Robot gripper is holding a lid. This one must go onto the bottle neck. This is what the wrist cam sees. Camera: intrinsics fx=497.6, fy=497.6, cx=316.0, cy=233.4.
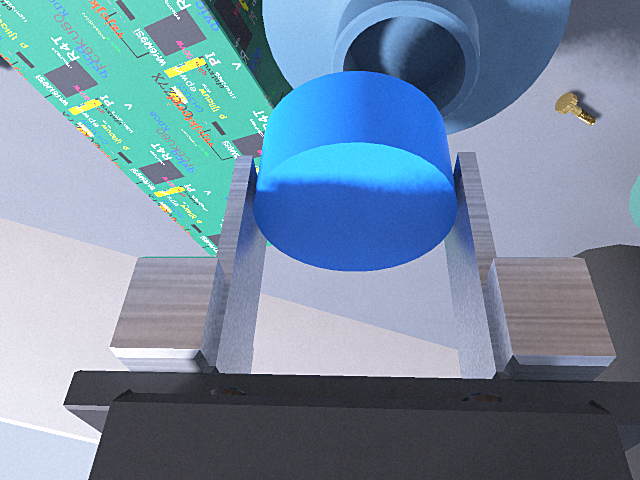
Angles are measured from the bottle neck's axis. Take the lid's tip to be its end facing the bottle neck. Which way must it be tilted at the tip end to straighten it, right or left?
right

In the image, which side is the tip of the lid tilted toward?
Left

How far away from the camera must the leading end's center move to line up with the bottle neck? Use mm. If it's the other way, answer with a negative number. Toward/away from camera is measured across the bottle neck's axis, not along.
-4.7

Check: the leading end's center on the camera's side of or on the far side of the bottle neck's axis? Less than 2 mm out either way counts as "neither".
Far side

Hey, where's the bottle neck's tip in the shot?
(402, 73)

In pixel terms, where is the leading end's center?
(354, 147)

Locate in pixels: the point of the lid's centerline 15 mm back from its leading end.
(353, 196)

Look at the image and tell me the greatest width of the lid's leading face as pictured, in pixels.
181 px

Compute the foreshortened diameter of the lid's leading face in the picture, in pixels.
135 px

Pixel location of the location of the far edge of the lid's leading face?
(348, 205)

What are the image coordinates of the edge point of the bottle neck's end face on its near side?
(414, 5)

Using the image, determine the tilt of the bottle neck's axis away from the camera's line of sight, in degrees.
35 degrees

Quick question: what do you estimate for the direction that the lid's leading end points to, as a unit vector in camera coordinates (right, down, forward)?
[0.05, -0.80, 0.60]

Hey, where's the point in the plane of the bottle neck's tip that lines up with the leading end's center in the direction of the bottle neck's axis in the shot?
(364, 85)

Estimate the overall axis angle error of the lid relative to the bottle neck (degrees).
7 degrees
